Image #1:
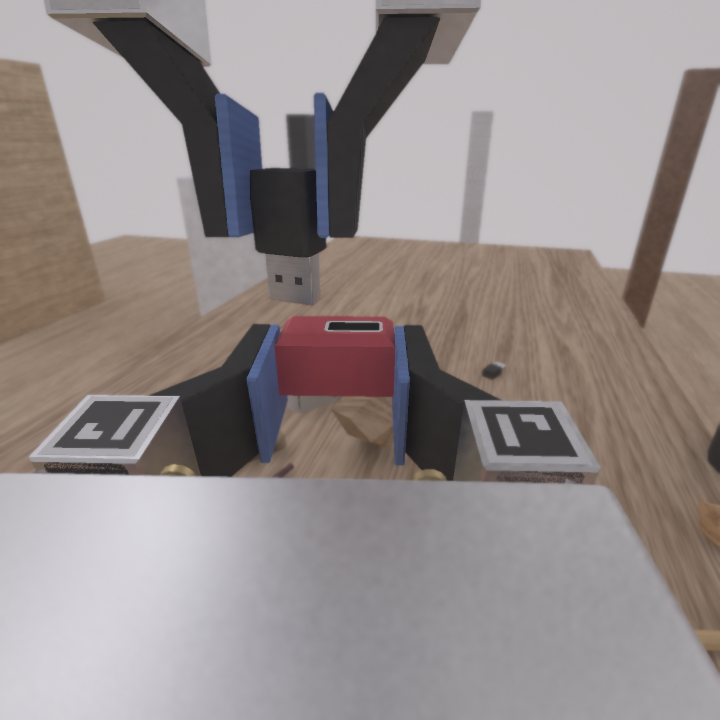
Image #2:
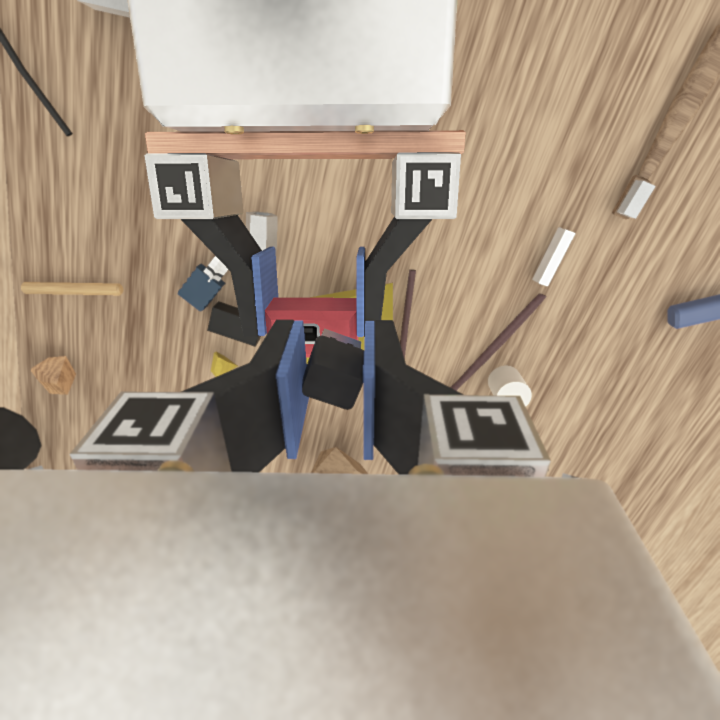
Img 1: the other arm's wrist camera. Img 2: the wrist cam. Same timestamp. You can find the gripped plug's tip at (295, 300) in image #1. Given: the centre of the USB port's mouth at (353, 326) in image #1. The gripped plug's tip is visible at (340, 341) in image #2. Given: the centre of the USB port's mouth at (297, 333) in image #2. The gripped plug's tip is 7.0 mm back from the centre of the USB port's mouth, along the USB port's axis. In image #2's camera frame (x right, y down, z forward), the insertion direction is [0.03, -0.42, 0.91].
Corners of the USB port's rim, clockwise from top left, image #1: (329, 322), (379, 322), (379, 330), (327, 330)
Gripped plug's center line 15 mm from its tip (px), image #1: (290, 237)
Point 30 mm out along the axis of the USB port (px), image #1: (352, 200)
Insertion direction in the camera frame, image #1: [0.00, 0.89, 0.45]
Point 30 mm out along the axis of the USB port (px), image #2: (278, 376)
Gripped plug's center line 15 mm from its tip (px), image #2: (336, 362)
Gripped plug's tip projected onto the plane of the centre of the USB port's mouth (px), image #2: (341, 332)
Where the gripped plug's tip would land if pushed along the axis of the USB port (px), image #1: (297, 326)

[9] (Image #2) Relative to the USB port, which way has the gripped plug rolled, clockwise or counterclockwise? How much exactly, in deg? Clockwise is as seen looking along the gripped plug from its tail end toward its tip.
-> Clockwise, 21 degrees

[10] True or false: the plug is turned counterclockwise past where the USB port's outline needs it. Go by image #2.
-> False

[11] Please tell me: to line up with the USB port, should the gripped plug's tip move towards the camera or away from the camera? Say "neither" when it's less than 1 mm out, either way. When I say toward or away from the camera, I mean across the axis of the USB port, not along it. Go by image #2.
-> Away

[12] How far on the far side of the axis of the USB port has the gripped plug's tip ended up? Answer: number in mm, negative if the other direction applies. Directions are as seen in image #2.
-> -5

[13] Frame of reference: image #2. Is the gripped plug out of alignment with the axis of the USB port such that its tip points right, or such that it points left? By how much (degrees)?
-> 0 degrees

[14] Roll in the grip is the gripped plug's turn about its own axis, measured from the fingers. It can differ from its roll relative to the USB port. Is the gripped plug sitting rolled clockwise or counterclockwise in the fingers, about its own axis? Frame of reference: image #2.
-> Clockwise
